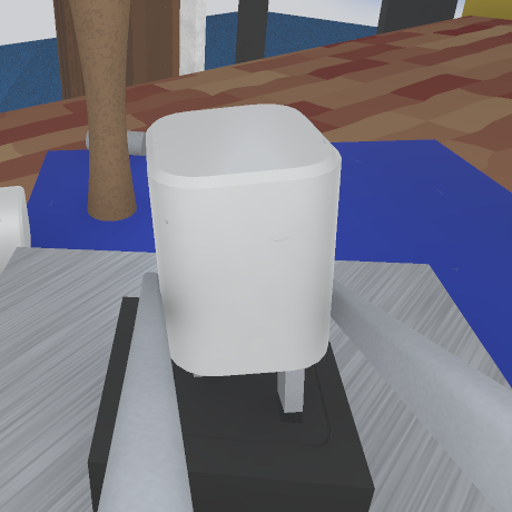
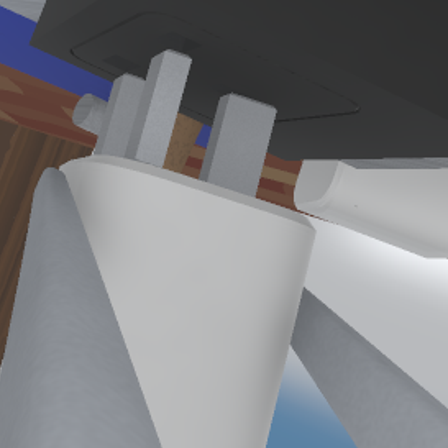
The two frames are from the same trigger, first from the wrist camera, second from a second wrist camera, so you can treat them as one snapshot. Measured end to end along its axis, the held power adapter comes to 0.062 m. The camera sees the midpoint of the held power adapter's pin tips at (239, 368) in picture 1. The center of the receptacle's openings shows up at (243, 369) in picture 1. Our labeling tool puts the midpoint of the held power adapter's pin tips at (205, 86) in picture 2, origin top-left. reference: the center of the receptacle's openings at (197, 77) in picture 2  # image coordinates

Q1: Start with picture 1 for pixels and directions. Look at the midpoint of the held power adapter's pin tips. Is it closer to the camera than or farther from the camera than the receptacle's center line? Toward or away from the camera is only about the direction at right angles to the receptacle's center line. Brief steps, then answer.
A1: Picture 1: tip at (239, 368), receptacle at (243, 369)
Picture 2: tip at (205, 86), receptacle at (197, 77)
Let g be the gap along the axis, d the offset away from picture 1's camera, and s the offset to the right in picture 1
s ≈ -1.1 mm
In picture 1 it looks 0.0 mm out along the axis: 0.7 g + 0.71 d = 0.0
In picture 2 it looks 0.9 mm out along the axis: 0.96 g + 0.24 d - 0.14 s = 0.9
Solving: g = 1.0 mm, d = -1.0 mm
Answer: Closer
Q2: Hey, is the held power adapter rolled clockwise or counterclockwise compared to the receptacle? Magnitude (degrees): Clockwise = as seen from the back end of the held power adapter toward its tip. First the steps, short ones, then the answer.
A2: Across its tip, its midline runs from (193, 372) to (286, 365)
Matched to the receptacle, that would run from (192, 368) to (287, 369)
So it's rolled about 6° counterclockwise
Answer: 6° counterclockwise
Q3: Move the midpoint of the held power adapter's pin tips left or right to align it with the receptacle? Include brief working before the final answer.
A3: Tip at (239, 368), receptacle at (243, 369)
Gap along the axis ≈ 1.0 mm
Pushed straight in, it lands at (239, 372)
Its miss has a component of 4.7 px left
Scale that way ≈ 4.13 px/mm
Offset = 4.7 / 4.13 = 1.1 mm
Answer: Right
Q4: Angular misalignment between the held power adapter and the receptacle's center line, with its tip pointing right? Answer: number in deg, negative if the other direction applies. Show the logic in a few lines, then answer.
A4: Tip at (239, 368)
50 mm back along its center line: (234, 189)
If it were straight, that would be at (254, 190)
The difference has a component of 20.1 px left
At about 4.98 px/mm, that's 20.1 / 4.98 = 4.0 mm
Its back end leans asin(4.0 / 50) = 5° that way, so its tip points right
Answer: 5
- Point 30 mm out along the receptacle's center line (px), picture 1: (252, 271)
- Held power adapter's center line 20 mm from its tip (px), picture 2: (172, 207)
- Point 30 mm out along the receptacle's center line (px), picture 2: (135, 255)
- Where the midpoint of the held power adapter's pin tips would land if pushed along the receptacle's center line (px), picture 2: (207, 80)
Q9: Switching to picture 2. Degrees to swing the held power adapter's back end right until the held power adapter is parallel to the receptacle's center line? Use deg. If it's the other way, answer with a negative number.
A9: -4
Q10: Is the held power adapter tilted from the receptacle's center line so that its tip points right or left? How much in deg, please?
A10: 4° left
